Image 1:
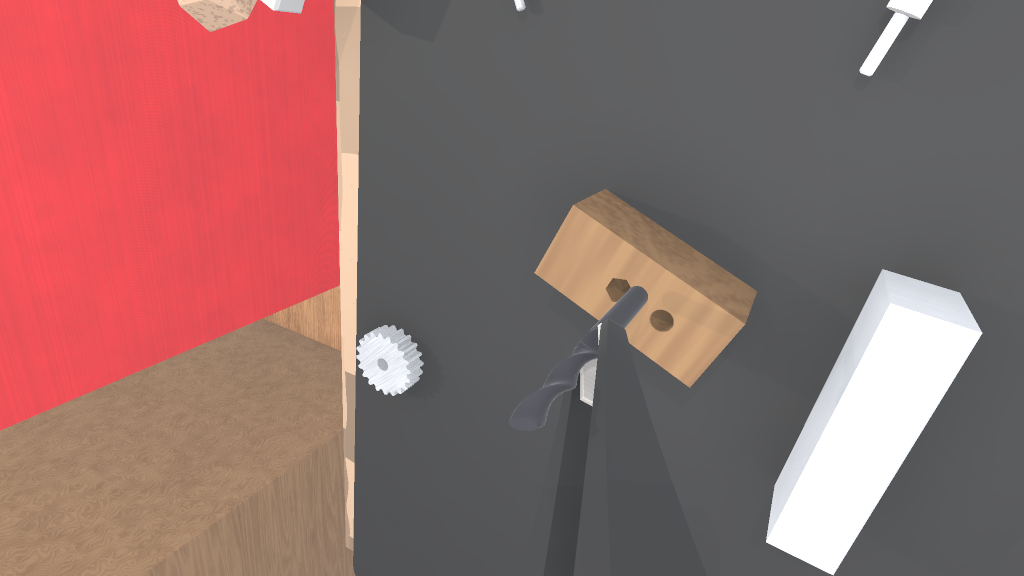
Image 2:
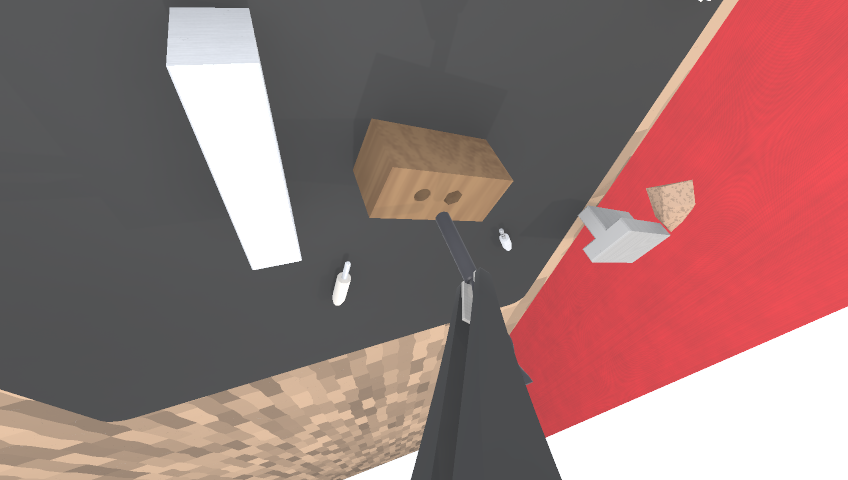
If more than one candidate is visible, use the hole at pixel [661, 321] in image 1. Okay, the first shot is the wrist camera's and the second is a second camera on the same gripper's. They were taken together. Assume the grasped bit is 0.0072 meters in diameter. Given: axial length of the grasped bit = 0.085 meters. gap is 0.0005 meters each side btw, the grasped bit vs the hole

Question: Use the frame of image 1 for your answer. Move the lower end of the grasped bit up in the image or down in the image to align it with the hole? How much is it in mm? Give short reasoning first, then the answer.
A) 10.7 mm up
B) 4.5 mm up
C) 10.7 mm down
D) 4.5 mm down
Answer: Leading end at [638, 295], hole at [661, 321]
Gap along the axis ≈ 6.8 mm
Pushed straight in, it lands at [643, 289]
Its miss has a component of 28.6 px up in the image
Scale that way ≈ 2.67 px/mm
Offset = 28.6 / 2.67 = 10.7 mm
Answer: C

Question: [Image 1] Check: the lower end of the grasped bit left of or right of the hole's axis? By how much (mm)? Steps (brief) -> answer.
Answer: Leading end at [638, 295], hole at [661, 321]
Gap along the axis ≈ 6.8 mm
Pushed straight in, it lands at [643, 289]
Its miss has a component of 20.4 px left
Scale that way ≈ 2.89 px/mm
Offset = 20.4 / 2.89 = 7.1 mm
Answer: left, 7.1 mm

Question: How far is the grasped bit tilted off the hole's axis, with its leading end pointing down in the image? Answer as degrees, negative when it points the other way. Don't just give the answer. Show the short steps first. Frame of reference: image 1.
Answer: Leading end at [638, 295]
50 mm back along its center line: [583, 356]
If it were straight, that would be at [583, 356]
The difference has a component of 0.0 px up in the image
At about 3.38 px/mm, that's 0.0 / 3.38 = 0.0 mm
Its tail end leans asin(0.0 / 50) = 0° that way
Answer: 0
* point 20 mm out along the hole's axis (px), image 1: [645, 343]
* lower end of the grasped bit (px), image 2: [441, 215]
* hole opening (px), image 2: [422, 195]
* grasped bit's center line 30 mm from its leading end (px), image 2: [465, 265]
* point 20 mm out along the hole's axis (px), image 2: [437, 227]
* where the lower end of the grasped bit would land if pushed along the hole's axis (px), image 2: [436, 205]

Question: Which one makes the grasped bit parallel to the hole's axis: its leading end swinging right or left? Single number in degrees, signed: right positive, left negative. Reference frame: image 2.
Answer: 0
